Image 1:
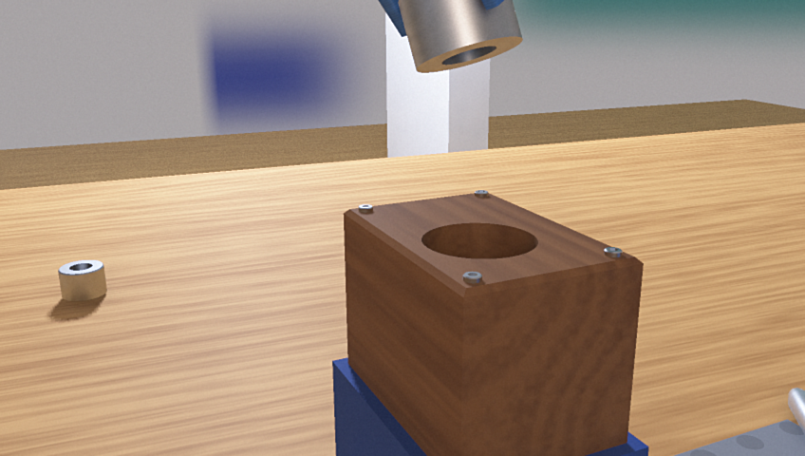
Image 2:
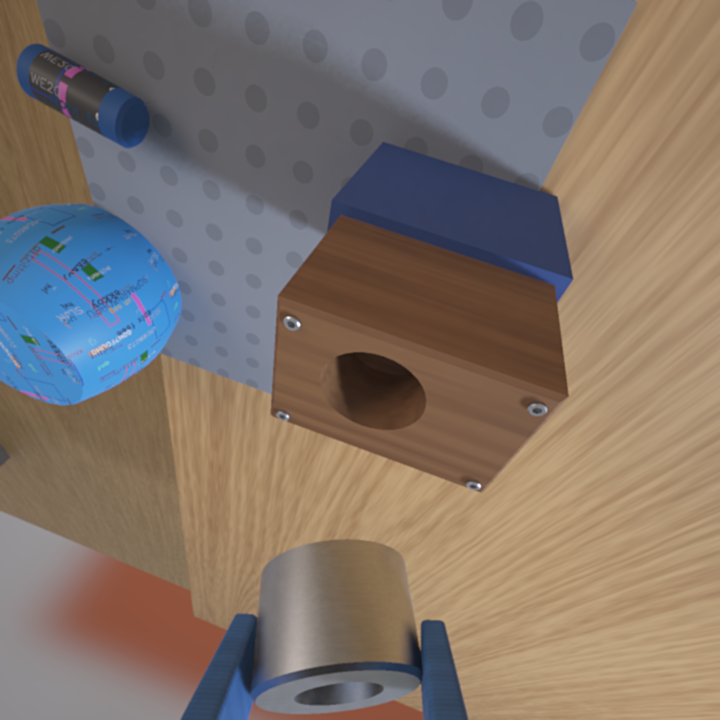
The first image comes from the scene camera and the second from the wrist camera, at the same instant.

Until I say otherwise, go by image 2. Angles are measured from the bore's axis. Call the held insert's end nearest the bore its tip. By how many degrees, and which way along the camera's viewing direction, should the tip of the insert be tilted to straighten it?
6.8° toward the camera

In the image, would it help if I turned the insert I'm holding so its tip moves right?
Yes

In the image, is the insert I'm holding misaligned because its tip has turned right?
No

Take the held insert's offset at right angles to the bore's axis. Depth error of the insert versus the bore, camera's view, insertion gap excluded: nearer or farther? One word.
nearer

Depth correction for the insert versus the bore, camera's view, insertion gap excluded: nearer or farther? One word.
farther

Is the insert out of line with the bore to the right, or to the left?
right

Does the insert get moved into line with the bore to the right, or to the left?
left
